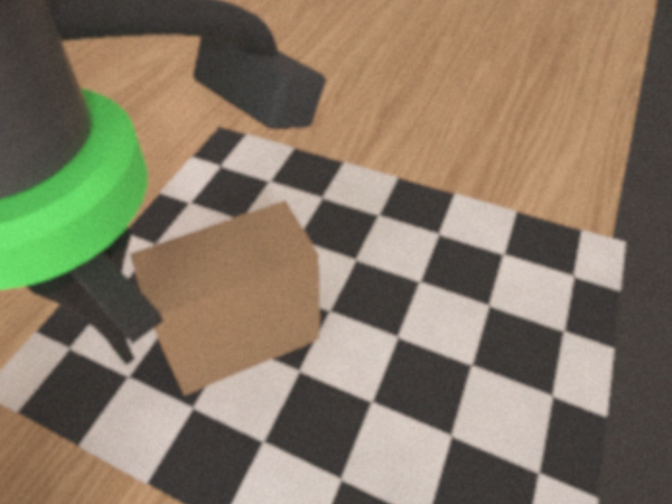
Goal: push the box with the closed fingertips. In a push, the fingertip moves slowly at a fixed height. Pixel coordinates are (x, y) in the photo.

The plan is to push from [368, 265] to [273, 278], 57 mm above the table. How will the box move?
It slides along with almost no turn.
